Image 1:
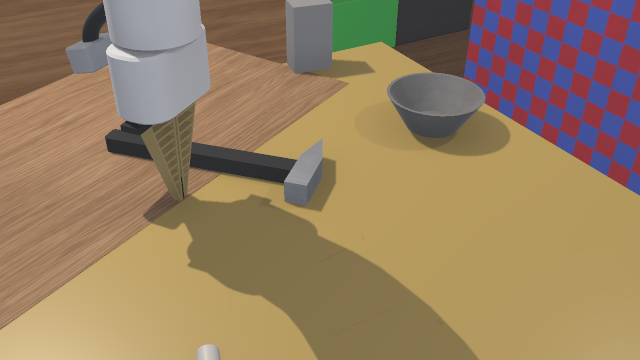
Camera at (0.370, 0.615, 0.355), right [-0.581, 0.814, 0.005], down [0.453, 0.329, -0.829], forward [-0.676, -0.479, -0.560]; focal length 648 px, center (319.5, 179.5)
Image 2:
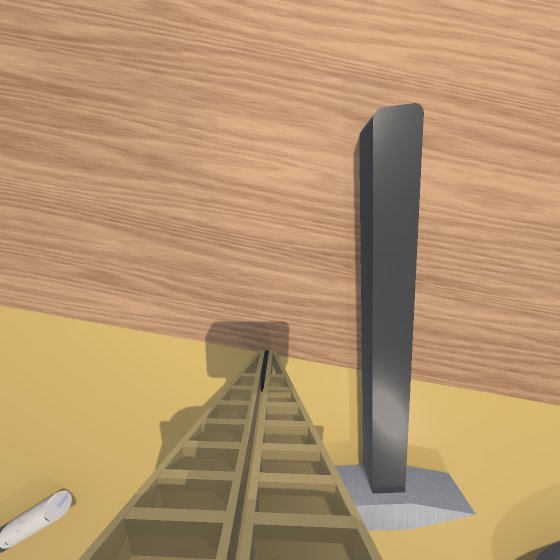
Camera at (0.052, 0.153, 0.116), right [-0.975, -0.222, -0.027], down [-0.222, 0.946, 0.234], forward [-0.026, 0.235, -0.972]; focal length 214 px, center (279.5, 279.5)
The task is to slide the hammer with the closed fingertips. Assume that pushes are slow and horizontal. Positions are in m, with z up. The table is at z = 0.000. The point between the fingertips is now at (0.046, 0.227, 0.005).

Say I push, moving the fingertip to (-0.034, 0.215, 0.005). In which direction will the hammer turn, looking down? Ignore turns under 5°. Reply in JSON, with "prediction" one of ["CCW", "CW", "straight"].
{"prediction": "CW"}
